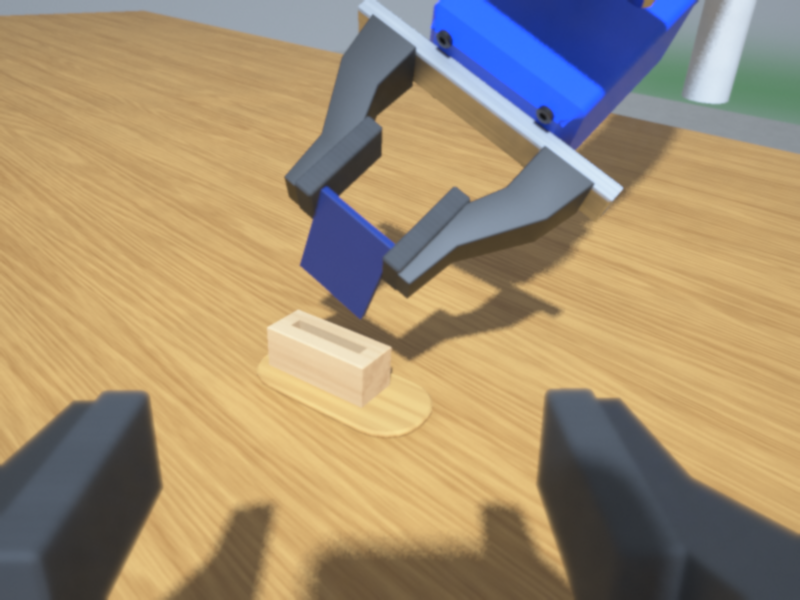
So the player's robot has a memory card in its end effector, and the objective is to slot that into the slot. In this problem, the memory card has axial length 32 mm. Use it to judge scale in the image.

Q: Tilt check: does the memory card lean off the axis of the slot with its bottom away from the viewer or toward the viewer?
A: Away
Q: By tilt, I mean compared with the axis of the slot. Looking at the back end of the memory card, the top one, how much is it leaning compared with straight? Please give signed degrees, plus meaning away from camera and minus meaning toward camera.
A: -26°
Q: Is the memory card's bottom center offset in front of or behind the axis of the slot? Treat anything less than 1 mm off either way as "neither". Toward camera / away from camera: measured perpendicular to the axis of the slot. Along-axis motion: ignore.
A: neither
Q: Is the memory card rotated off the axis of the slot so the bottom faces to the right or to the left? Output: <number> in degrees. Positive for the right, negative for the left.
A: -12
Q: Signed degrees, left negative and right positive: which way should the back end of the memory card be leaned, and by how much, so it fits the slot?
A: -12°
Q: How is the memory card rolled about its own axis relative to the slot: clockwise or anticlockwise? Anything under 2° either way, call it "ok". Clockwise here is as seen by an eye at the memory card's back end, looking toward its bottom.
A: ok
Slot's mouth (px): (328, 336)
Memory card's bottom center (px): (331, 290)
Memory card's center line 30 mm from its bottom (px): (356, 222)
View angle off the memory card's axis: 38°
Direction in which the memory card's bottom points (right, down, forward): [-0.29, 0.56, 0.78]
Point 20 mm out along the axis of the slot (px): (327, 276)
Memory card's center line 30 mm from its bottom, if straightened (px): (331, 190)
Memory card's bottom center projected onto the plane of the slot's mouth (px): (331, 337)
